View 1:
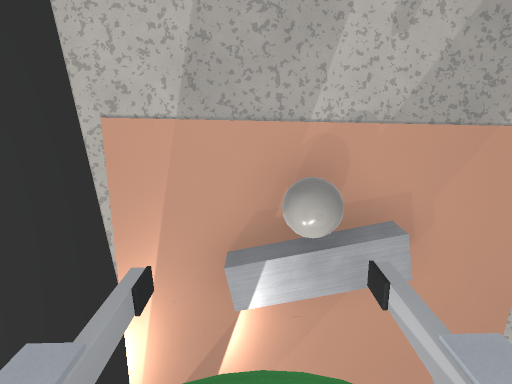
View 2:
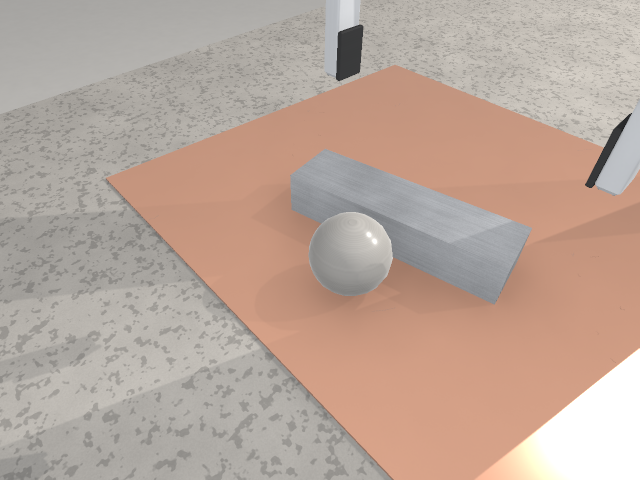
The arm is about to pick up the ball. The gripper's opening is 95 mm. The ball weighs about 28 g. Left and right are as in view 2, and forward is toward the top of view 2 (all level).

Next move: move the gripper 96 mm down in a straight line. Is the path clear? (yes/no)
no
